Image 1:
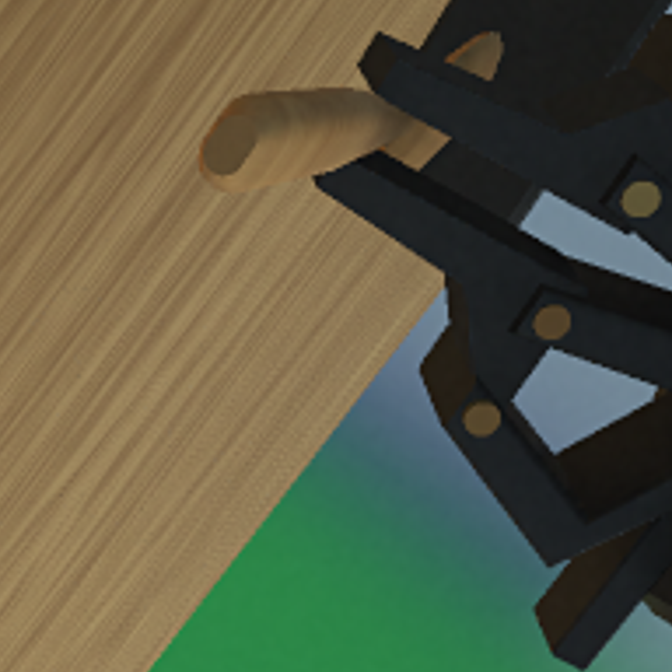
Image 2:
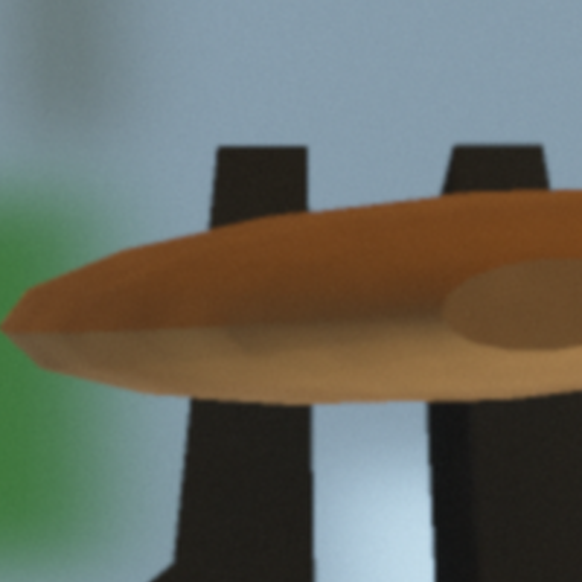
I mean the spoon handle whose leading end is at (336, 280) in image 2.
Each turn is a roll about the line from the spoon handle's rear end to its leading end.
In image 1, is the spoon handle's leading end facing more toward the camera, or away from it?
toward
